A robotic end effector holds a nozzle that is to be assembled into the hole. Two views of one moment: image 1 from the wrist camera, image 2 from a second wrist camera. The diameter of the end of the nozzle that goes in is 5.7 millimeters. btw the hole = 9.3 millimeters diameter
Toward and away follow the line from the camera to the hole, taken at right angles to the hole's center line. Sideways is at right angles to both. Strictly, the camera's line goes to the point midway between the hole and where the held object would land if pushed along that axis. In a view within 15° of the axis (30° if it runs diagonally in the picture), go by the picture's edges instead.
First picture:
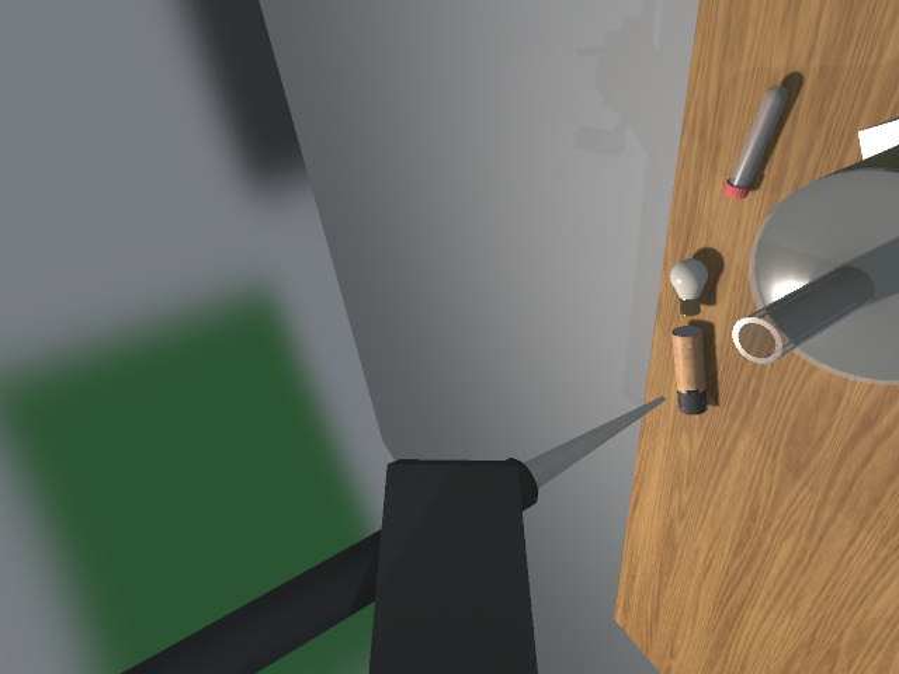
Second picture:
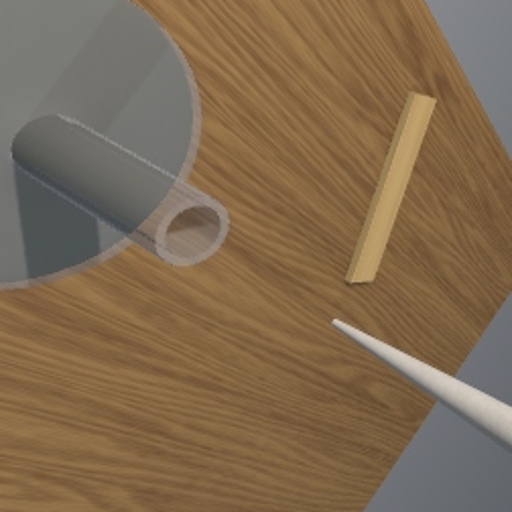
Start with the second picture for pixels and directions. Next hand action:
It's lined up and straight, so push it straight in.
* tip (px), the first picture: [663, 398]
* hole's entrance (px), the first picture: [756, 340]
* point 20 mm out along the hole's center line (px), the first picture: [700, 373]
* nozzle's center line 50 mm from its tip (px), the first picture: [470, 510]
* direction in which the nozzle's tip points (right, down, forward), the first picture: [0.86, -0.37, 0.35]
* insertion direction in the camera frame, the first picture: [0.86, -0.37, 0.35]
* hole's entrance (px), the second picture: [193, 232]
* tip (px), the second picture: [334, 322]
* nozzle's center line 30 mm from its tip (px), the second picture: [494, 418]
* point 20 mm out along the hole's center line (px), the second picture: [279, 283]
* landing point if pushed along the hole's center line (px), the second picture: [189, 235]
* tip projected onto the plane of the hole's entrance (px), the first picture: [759, 343]
